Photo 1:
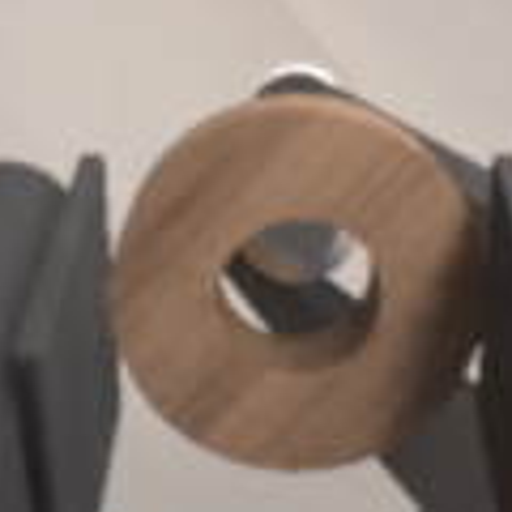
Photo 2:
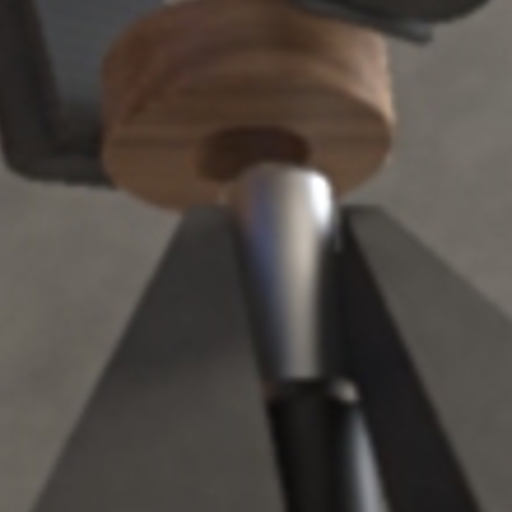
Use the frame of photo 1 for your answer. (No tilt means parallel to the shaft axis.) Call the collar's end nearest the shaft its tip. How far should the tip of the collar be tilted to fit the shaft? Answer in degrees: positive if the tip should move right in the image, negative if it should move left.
+2°
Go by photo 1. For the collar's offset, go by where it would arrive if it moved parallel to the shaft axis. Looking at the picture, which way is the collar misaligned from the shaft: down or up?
Down
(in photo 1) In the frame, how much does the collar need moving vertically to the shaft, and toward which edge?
3.0 mm, toward the top edge
